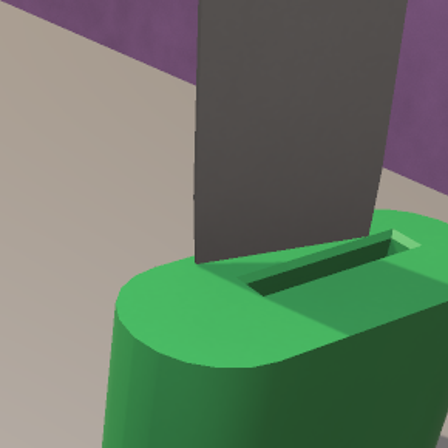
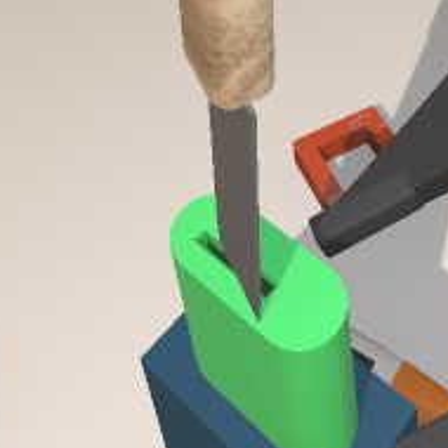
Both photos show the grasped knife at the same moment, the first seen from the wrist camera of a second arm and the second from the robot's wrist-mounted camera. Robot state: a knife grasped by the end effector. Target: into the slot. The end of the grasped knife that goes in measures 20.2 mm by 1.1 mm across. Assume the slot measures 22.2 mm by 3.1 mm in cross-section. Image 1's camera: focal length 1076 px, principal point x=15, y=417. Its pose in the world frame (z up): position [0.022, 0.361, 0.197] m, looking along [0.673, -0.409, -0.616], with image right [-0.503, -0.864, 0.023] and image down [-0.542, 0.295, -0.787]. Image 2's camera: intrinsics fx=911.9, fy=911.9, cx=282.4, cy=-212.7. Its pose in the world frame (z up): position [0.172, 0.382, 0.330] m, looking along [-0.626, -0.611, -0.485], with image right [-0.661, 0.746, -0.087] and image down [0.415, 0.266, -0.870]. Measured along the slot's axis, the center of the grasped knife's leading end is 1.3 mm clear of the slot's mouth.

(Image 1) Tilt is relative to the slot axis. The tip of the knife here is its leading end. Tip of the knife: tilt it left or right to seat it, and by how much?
Left by 5°
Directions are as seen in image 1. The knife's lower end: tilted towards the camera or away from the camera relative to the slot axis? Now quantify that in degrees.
away, 5 deg
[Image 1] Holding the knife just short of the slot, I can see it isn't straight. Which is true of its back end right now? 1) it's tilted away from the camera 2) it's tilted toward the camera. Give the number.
2
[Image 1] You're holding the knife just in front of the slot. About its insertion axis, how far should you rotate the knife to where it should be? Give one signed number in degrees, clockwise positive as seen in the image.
-21°
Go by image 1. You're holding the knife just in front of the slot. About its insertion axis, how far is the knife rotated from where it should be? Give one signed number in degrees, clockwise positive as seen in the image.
+21°
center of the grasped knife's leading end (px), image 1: x=281, y=249
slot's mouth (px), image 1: x=331, y=260
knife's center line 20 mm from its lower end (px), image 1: x=297, y=76
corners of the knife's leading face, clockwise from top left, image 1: x=194, y=261, x=366, y=233, x=368, y=236, x=196, y=264
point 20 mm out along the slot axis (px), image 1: x=372, y=85
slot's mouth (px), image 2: x=233, y=260
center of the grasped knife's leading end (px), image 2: x=239, y=279
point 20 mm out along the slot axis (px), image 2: x=222, y=202
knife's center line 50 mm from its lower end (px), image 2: x=232, y=140
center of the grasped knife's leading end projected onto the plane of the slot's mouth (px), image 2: x=239, y=283
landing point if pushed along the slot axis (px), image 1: x=279, y=259
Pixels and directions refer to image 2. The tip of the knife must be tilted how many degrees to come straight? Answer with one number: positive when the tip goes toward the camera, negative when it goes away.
+6°
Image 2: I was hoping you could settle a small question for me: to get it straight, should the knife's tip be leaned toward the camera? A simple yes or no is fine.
Yes
